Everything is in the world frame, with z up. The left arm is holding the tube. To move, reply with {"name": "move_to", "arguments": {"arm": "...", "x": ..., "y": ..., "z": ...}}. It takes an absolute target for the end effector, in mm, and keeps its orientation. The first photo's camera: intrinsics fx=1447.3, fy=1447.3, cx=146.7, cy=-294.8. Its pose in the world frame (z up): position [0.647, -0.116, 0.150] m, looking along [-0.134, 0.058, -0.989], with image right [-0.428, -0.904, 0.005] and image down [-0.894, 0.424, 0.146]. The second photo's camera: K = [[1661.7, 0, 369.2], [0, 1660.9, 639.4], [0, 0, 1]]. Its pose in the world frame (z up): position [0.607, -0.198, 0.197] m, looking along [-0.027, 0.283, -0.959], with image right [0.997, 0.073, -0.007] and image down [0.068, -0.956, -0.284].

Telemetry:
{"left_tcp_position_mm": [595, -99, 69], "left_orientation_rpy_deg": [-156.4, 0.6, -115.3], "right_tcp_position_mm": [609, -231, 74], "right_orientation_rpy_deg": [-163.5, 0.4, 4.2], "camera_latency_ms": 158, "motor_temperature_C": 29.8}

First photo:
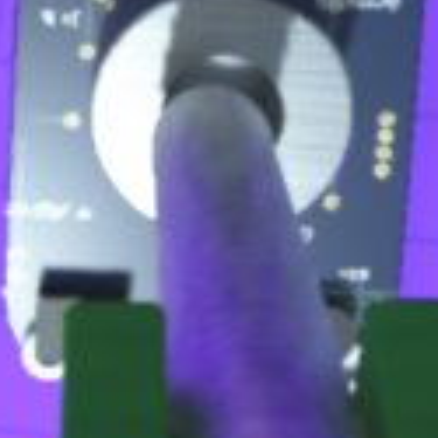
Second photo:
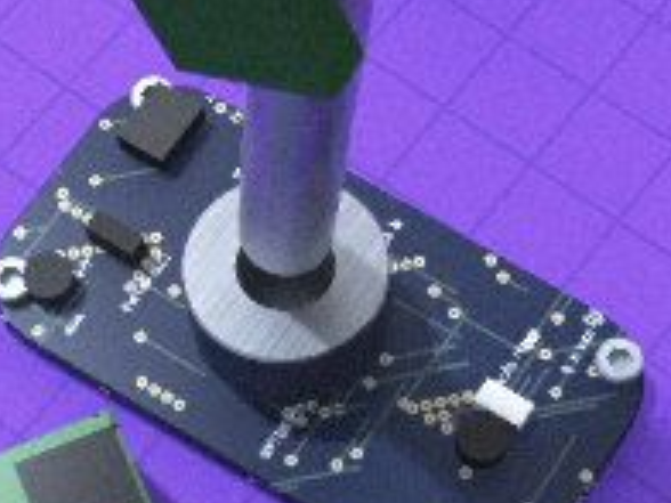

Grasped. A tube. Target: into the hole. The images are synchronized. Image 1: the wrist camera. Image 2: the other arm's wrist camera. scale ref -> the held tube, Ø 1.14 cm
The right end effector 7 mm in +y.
{"name": "move_to", "arguments": {"arm": "right", "x": 609, "y": -224, "z": 74}}
